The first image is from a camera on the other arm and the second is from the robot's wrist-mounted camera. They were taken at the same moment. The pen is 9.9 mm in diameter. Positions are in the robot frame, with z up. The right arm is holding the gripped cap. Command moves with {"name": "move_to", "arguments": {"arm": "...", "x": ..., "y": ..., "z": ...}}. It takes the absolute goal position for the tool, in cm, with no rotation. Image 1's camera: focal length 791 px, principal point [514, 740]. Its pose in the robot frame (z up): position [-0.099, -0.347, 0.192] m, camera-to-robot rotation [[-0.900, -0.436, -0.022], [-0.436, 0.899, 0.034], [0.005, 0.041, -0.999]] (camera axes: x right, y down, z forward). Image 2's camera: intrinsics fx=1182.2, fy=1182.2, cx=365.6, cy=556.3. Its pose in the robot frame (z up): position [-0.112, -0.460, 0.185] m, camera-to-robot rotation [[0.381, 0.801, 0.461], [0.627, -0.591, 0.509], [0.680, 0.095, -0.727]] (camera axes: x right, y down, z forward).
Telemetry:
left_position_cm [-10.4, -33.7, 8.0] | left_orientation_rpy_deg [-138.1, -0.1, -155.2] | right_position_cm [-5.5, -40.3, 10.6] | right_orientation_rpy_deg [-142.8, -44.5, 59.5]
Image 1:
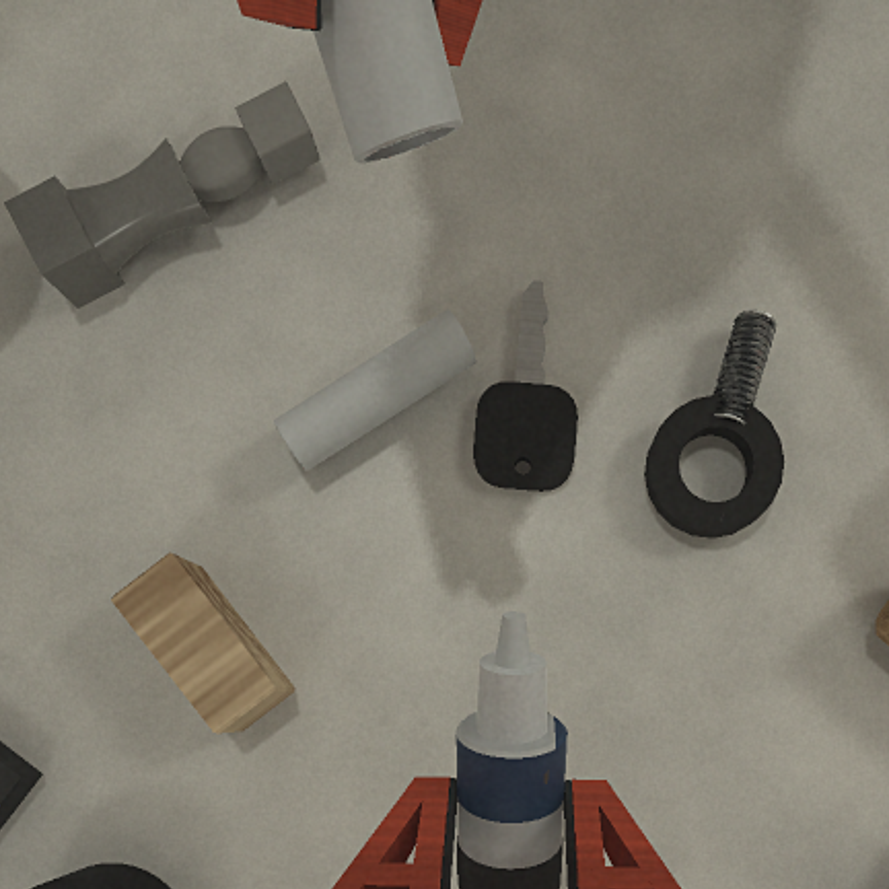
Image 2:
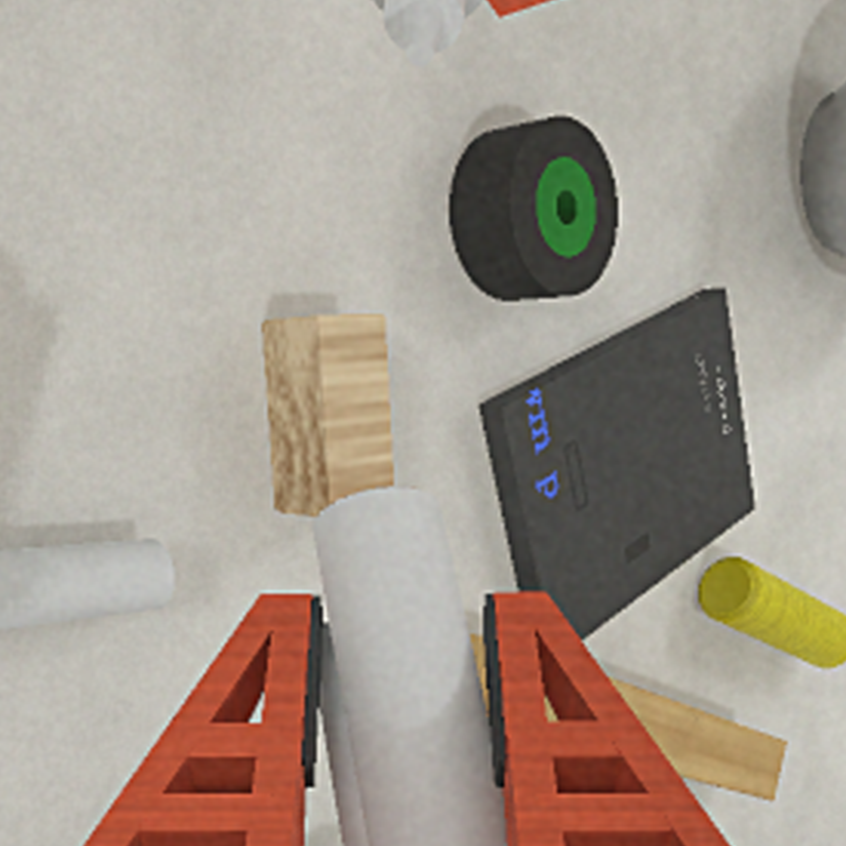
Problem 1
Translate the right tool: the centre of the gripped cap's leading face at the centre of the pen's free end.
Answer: {"name": "move_to", "arguments": {"arm": "right", "x": -8.7, "y": -36.3, "z": 9.4}}

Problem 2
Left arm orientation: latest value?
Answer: [-138.1, -0.1, -155.2]
